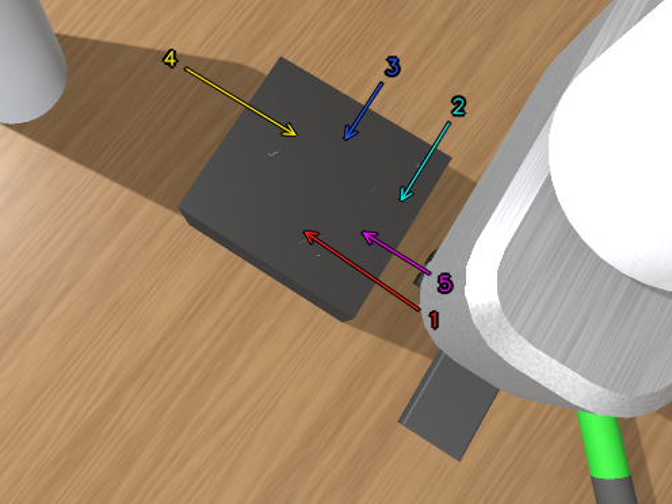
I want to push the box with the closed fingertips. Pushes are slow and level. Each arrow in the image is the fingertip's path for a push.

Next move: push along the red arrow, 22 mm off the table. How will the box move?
It slides, and turns clockwise by about 10° (seen from above).
